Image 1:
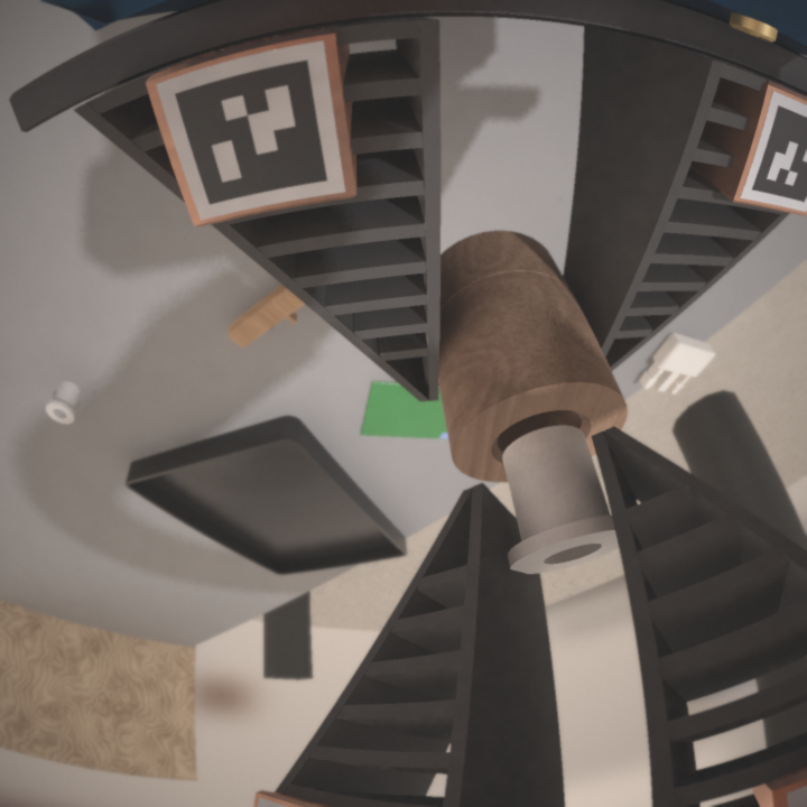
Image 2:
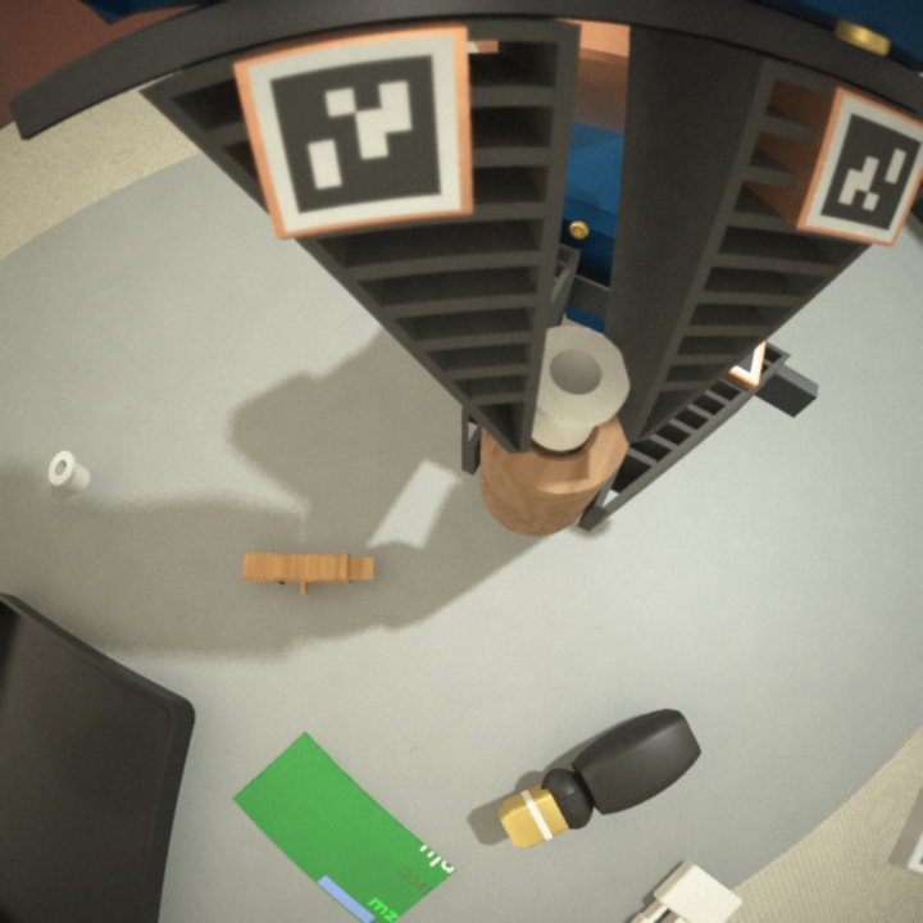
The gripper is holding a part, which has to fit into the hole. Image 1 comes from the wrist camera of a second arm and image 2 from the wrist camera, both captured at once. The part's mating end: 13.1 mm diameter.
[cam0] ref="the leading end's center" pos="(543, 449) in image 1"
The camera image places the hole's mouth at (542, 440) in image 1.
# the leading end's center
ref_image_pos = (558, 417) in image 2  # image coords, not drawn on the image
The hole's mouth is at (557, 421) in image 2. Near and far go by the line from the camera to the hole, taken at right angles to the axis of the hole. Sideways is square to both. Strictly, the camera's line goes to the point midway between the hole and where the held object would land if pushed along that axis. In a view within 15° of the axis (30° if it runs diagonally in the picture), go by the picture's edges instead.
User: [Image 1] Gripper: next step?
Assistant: It's lined up and straight, so push it straight in.
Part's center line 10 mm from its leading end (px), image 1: (561, 509)
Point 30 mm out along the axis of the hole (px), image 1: (592, 636)
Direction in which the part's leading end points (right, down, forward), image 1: [-0.11, -0.81, 0.57]
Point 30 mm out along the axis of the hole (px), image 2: (591, 327)
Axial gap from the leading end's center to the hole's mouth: 1.5 mm
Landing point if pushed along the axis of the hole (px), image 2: (557, 421)
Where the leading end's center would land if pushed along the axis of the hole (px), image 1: (541, 440)
